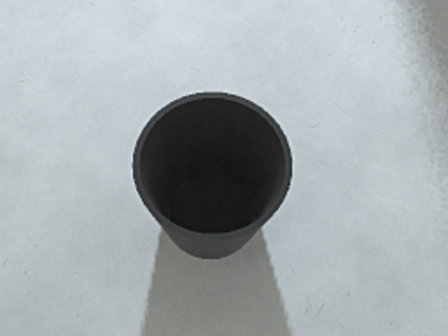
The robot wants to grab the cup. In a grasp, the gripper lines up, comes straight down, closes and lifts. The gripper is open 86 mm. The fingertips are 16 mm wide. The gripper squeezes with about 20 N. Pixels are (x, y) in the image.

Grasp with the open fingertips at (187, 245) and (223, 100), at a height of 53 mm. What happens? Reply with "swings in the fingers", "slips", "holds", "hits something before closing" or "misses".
hits something before closing
